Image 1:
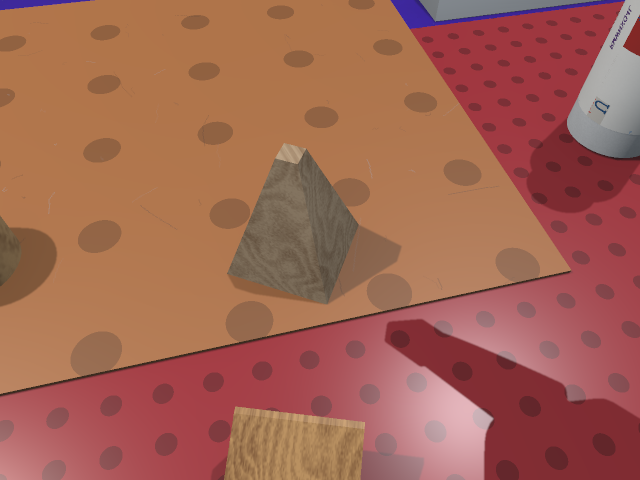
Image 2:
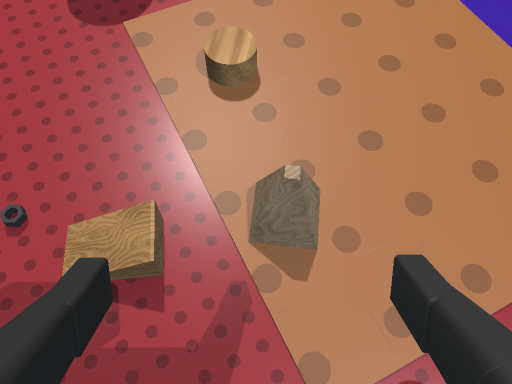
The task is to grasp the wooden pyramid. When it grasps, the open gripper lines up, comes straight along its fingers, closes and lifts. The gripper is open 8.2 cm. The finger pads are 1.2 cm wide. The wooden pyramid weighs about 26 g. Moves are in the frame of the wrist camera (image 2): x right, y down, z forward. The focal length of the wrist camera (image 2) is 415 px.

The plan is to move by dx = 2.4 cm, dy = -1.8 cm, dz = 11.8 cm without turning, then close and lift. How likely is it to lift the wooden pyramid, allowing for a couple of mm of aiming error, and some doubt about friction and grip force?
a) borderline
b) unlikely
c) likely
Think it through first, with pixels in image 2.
Open fingertips: (224, 205) and (366, 204)
Their height above the table: 3.5 cm
Way in: clear.
The fingers overlap it by 0.5 cm from their tips.
They meet a corner or a slope.
That's too steep for friction to hold.
Answer: b

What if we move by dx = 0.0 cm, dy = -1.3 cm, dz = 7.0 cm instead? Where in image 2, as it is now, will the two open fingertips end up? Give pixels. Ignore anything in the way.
(164, 218) and (342, 217)

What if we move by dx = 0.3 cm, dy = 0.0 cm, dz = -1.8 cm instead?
(98, 295) and (425, 292)
